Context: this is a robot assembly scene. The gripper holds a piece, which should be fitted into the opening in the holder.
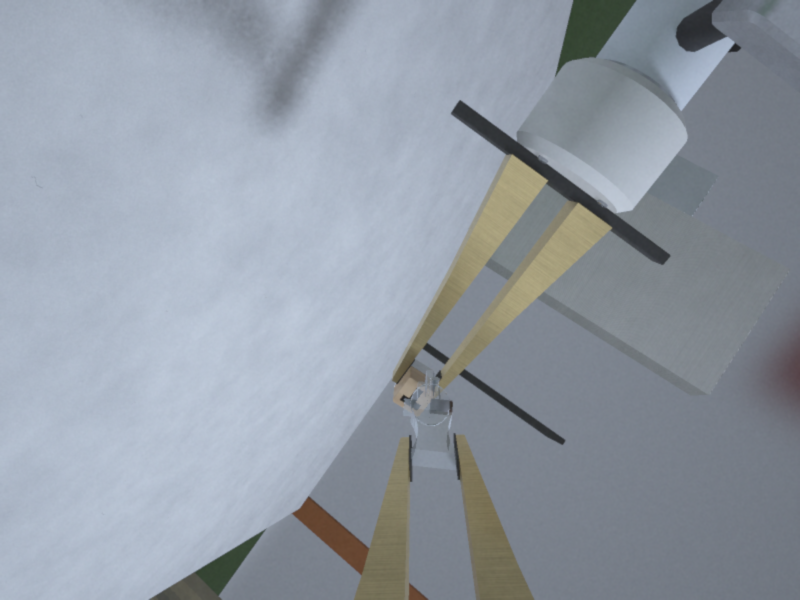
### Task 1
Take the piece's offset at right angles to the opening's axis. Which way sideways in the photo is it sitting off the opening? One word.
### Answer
right

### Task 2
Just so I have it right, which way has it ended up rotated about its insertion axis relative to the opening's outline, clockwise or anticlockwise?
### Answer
Anticlockwise

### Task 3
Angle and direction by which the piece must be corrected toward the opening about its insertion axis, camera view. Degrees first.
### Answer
28° clockwise

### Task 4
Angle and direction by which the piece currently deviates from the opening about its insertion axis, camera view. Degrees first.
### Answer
28° counterclockwise

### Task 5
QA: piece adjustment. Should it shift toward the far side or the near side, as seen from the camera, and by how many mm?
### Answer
Far side, 10.4 mm

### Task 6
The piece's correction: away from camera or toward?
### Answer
Away from the camera.
